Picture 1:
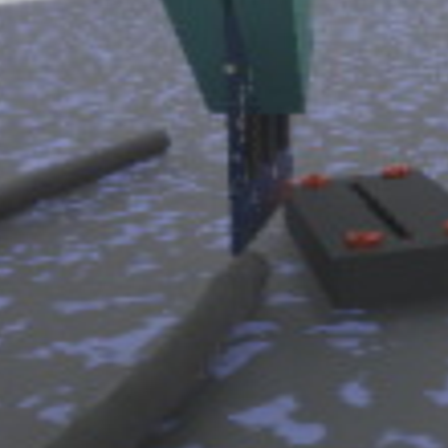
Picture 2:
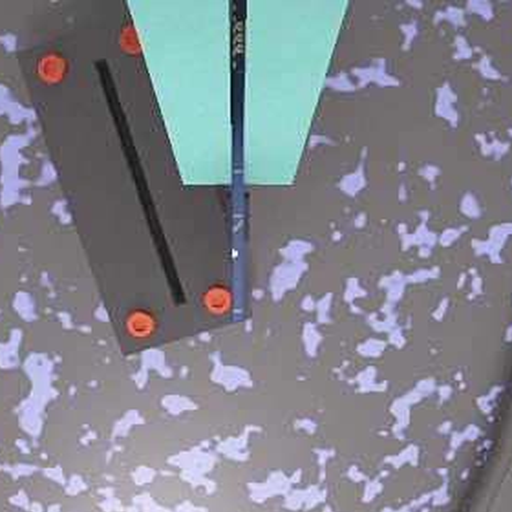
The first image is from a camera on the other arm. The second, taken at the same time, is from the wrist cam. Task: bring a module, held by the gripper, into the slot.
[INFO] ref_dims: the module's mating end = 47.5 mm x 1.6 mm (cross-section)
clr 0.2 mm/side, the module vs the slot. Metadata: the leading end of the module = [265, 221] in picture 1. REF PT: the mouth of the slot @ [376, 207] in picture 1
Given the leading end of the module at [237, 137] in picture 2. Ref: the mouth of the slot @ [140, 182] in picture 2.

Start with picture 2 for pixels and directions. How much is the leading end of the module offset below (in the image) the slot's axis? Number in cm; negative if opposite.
-0.8

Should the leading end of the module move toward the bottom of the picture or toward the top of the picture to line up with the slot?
down

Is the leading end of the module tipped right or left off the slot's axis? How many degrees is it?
3 degrees right

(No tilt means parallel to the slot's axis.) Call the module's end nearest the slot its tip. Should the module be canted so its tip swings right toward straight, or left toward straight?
Left

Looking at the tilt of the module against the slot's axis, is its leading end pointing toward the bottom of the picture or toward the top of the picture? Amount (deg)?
1 degree up

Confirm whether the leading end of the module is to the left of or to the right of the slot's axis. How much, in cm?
1.7 cm right

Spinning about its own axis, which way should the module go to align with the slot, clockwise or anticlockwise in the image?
It should go anticlockwise.
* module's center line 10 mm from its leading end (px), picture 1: [263, 160]
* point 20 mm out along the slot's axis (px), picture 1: [367, 89]
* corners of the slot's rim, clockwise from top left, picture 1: [347, 183], [357, 182], [412, 237], [399, 238]
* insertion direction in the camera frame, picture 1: [0.06, 0.99, 0.12]
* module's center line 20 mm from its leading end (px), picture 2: [237, 140]
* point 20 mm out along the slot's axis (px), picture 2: [129, 192]
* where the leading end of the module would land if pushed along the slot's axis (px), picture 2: [237, 137]
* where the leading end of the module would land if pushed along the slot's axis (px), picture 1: [265, 224]
